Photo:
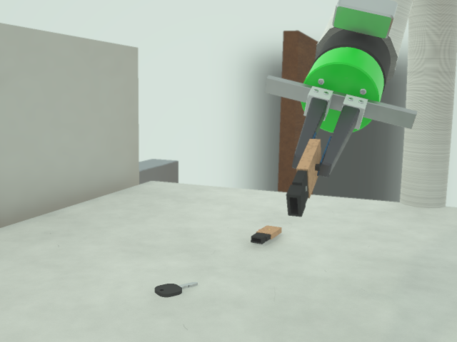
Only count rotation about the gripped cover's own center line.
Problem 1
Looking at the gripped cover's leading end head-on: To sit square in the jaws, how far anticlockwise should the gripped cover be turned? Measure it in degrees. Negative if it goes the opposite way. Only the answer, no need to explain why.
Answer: -14

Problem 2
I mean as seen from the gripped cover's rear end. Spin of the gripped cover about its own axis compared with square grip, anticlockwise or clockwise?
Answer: Clockwise

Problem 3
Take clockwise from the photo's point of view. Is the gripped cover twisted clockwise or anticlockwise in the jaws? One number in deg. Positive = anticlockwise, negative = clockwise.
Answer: 14
